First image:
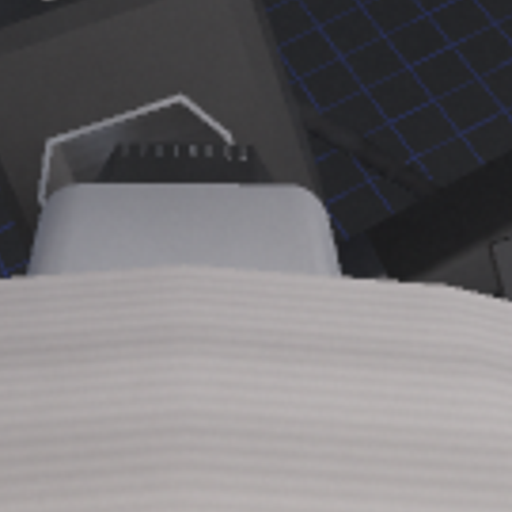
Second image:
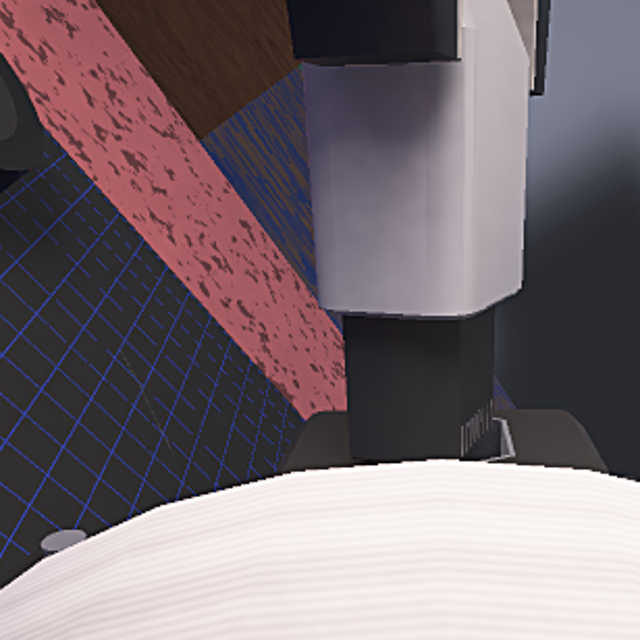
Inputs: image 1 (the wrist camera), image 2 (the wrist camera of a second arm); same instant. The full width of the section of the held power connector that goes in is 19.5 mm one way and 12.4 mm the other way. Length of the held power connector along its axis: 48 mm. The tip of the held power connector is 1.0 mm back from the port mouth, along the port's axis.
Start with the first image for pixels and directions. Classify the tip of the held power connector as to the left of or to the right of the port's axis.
right
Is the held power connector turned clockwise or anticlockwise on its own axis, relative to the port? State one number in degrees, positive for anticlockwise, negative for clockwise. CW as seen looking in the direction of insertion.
-20
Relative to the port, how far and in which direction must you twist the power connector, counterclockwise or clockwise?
Twist it 20° counterclockwise.
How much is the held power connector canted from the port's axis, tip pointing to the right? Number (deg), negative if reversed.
0
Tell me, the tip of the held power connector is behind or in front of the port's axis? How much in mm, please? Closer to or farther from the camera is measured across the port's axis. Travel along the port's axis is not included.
behind, 1.8 mm
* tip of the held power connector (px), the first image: [184, 200]
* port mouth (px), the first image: [138, 178]
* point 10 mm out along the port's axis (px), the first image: [135, 217]
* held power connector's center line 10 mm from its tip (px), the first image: [184, 240]
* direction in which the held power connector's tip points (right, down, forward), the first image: [-0.04, -0.48, 0.88]
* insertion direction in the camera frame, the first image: [-0.04, -0.48, 0.88]
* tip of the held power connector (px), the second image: [429, 439]
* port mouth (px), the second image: [456, 437]
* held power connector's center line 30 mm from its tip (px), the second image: [426, 176]
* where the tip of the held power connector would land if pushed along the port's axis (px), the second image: [429, 446]
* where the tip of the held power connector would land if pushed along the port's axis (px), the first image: [184, 196]
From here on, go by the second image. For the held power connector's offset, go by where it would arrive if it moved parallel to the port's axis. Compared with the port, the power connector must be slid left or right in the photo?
Right
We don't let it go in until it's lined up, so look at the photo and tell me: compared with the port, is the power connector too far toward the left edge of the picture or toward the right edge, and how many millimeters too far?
Toward the left edge, 3.5 mm
